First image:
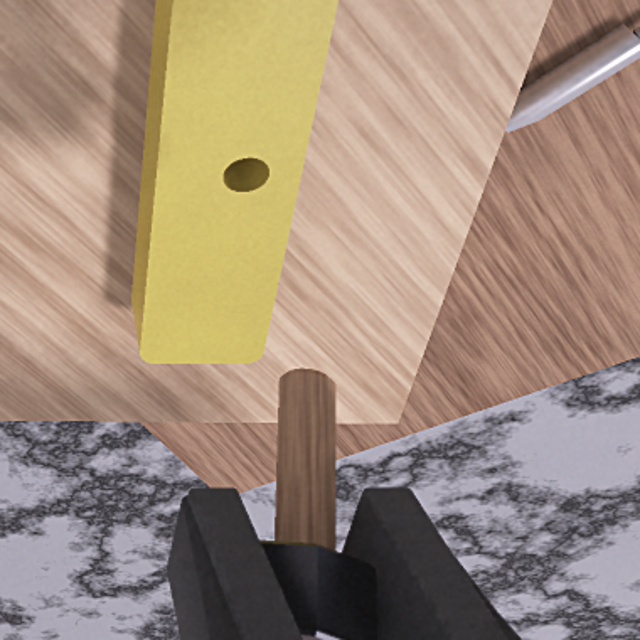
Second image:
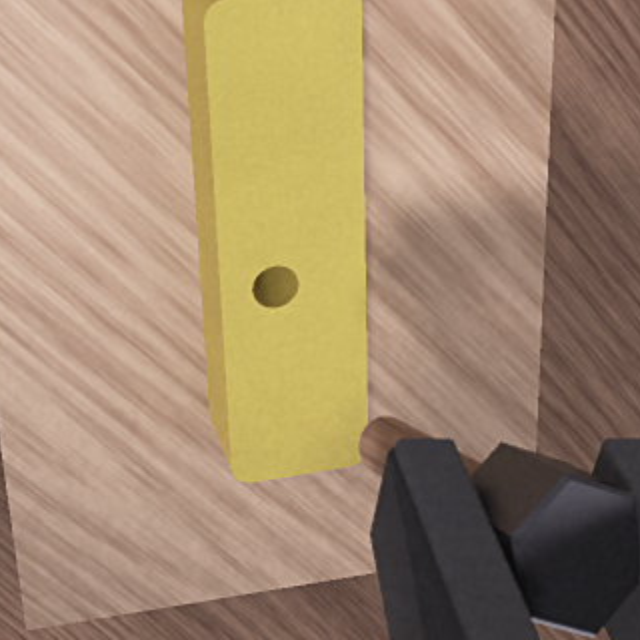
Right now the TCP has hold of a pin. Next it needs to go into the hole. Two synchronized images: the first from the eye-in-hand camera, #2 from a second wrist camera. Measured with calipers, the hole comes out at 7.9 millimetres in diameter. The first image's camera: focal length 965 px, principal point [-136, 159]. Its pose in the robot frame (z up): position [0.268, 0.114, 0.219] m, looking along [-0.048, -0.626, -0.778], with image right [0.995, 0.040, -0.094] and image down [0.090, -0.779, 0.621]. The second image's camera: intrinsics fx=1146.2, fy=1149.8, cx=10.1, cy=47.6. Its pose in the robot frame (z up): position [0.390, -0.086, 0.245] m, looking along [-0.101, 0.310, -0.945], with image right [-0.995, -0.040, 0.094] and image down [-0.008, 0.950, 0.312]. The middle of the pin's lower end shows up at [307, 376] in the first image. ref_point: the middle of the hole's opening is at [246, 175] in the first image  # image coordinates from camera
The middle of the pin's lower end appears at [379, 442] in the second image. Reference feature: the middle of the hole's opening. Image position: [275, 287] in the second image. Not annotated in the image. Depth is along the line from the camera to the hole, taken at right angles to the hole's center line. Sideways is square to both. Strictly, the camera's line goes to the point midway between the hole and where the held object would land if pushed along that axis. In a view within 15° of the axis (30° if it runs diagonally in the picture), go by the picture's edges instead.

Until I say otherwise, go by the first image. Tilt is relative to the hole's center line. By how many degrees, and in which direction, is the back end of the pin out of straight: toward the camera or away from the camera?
12.5°, away from the camera
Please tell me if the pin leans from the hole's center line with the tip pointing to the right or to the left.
right
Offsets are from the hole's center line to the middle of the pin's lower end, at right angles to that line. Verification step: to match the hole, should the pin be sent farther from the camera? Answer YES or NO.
NO
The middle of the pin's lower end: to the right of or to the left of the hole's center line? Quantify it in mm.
left, 0.9 mm
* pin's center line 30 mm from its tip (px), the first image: [304, 598]
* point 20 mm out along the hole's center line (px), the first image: [273, 254]
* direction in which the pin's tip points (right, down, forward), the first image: [0.25, -0.82, 0.52]
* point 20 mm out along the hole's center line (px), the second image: [317, 355]
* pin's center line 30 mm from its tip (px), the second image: [542, 534]
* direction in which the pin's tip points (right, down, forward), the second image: [-0.25, 0.01, 0.97]
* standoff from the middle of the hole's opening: 42.8 mm
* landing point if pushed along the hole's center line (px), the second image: [276, 276]
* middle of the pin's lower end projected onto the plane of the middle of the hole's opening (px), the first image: [243, 184]
